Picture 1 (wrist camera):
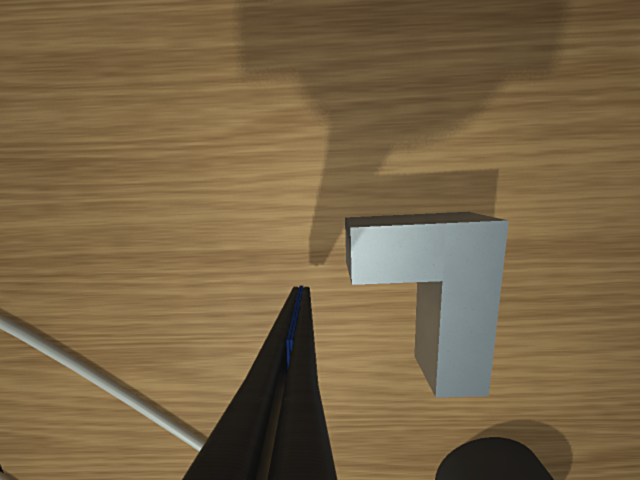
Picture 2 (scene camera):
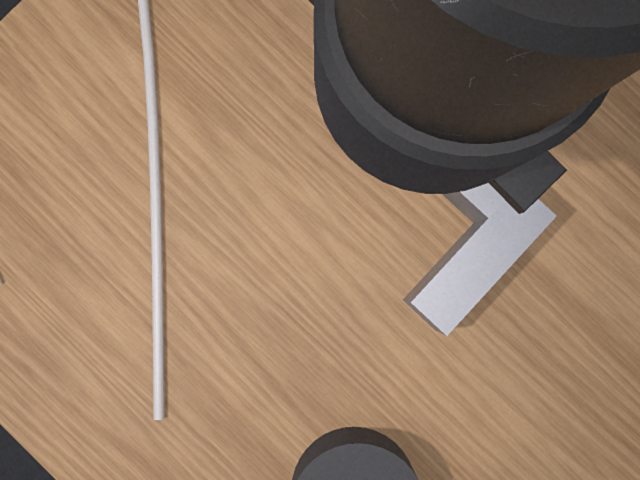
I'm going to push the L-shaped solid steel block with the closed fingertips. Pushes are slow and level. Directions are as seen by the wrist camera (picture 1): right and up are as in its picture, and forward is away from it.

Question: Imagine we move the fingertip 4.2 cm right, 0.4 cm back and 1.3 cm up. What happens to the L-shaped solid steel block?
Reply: It slides, and turns clockwise by about 15° (seen from above).

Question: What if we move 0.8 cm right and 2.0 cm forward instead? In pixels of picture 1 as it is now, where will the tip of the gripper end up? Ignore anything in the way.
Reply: (318, 292)

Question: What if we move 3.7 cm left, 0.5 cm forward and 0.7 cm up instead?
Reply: (224, 283)
